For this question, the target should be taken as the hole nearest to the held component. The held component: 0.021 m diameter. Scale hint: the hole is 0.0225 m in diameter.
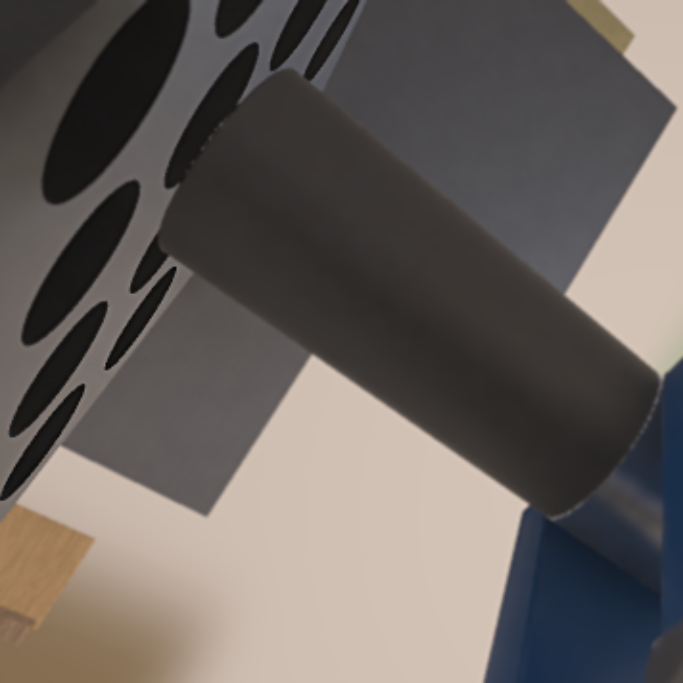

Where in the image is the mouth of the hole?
x=119, y=98
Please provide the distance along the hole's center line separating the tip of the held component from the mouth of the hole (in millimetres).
9 mm
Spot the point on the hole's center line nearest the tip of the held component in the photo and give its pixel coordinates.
x=220, y=167
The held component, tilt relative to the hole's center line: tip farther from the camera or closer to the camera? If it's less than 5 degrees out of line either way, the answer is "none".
none
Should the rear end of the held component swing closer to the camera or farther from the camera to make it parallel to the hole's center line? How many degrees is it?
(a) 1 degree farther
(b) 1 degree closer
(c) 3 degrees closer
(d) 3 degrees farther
d
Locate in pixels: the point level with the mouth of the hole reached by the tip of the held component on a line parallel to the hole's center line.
x=127, y=90
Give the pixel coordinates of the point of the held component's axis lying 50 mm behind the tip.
x=628, y=464
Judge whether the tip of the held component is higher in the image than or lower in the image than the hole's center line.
Higher
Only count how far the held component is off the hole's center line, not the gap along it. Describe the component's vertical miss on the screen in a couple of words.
Too far up
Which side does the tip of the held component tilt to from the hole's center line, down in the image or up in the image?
Up
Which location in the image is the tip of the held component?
x=226, y=158
